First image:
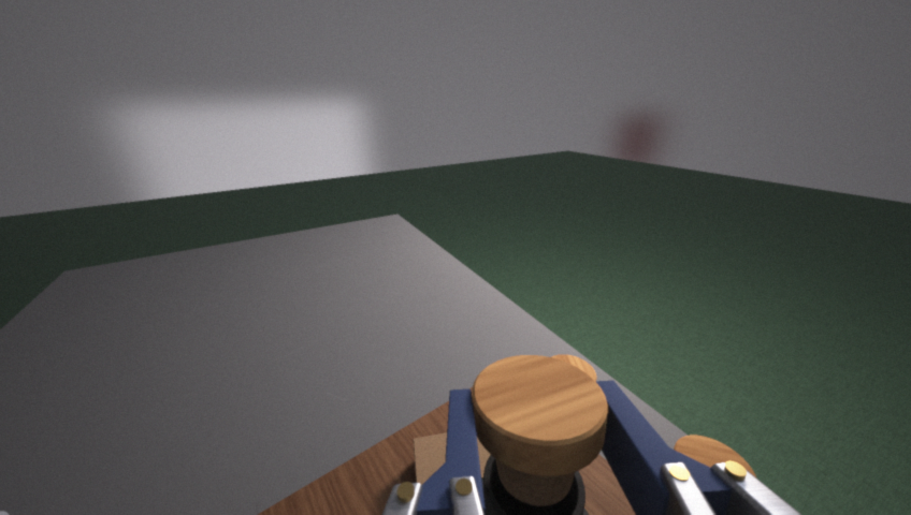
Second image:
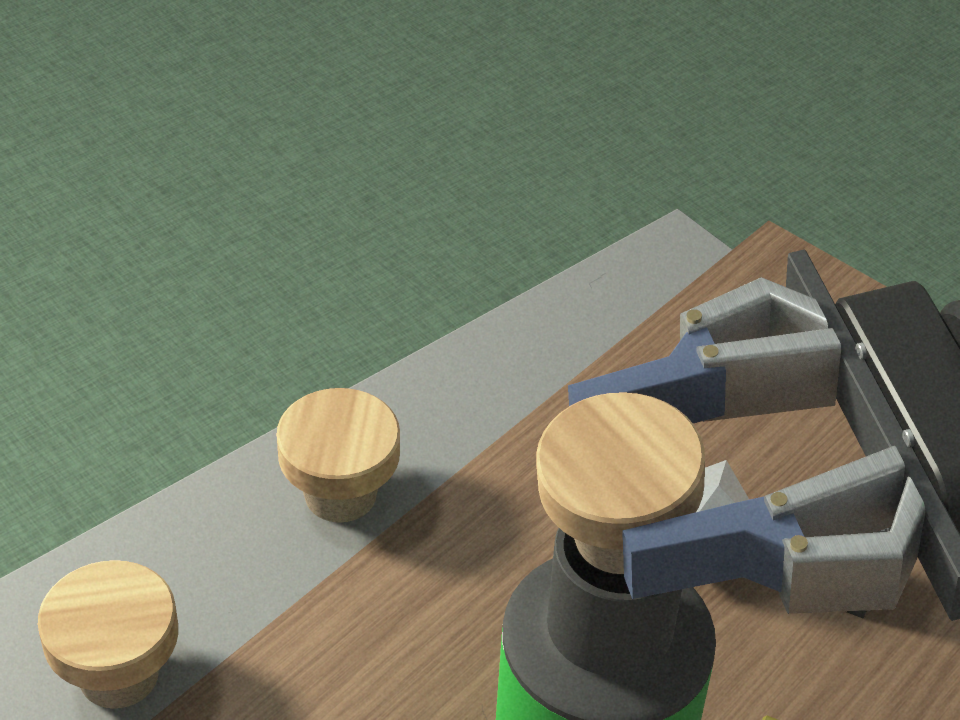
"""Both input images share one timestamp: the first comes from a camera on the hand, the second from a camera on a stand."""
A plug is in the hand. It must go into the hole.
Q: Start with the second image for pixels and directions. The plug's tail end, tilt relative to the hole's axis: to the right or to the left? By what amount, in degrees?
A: left, 6.0 degrees
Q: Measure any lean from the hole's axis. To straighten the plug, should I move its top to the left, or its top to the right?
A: Top to the right
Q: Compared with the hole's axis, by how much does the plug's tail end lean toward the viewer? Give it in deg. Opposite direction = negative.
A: 3.4
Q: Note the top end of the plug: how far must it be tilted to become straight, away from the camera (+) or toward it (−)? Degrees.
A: 3.4°
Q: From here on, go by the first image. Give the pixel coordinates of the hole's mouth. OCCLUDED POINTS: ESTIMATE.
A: (533, 480)
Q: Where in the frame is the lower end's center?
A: (534, 470)
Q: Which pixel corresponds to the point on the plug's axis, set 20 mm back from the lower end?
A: (535, 429)
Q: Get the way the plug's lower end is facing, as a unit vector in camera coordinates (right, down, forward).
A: [0.04, 0.95, 0.30]
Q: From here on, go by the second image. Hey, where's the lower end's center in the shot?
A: (622, 534)
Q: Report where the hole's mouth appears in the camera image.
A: (621, 547)
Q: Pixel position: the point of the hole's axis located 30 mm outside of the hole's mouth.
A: (631, 480)
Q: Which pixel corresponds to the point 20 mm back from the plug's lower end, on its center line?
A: (621, 492)
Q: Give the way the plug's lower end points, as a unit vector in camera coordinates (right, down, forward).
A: [0.08, 0.67, 0.74]
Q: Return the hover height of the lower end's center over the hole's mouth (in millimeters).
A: 5.7 mm
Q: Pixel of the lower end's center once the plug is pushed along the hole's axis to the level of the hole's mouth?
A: (621, 547)
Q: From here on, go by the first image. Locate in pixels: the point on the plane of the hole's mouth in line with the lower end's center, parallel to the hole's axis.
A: (533, 480)
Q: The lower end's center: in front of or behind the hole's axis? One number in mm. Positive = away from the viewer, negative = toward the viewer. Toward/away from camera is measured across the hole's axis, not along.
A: 0.1
